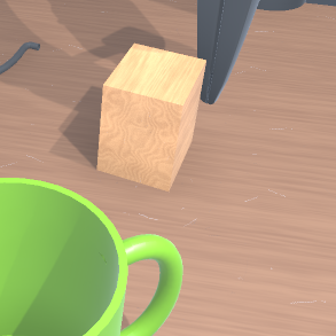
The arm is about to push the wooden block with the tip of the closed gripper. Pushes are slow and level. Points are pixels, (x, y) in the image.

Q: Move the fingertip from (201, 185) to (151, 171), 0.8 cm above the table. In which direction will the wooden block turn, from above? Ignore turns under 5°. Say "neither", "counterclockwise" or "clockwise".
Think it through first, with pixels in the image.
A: In the image, it goes mostly left.
The center of mass is at (151, 115). Projected to the push's height, it's at (147, 146).
The push's line passes below the center of mass.
Pushing left, below the center of mass, turns it clockwise.
Answer: clockwise
